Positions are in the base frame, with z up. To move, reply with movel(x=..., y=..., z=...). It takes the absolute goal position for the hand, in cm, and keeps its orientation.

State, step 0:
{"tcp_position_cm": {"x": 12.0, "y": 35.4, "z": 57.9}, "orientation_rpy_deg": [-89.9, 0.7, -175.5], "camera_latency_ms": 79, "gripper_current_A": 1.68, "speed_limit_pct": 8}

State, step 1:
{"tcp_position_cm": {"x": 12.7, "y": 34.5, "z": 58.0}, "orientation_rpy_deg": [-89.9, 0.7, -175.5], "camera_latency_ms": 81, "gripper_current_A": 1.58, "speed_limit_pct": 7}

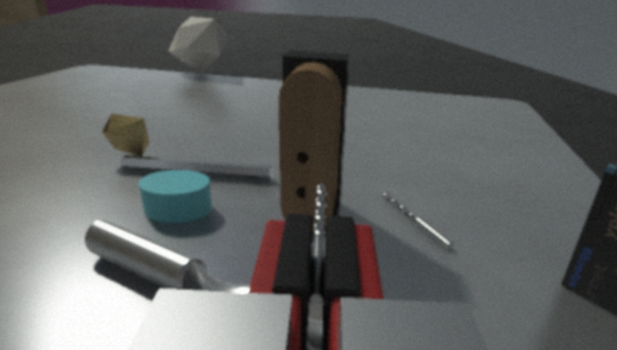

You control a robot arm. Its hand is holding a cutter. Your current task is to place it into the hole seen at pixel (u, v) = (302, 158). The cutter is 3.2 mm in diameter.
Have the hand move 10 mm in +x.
movel(x=13.7, y=34.5, z=58.0)
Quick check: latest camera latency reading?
81 ms
